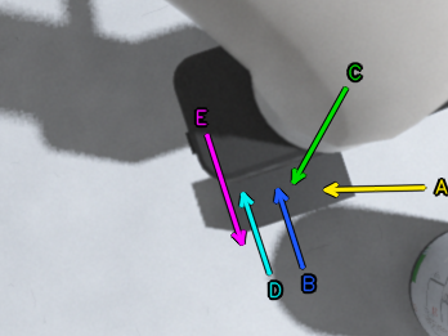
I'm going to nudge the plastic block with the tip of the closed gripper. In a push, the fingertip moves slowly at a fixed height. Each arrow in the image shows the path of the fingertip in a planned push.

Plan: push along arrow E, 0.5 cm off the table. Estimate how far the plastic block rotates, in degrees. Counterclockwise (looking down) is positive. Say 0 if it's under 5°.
57
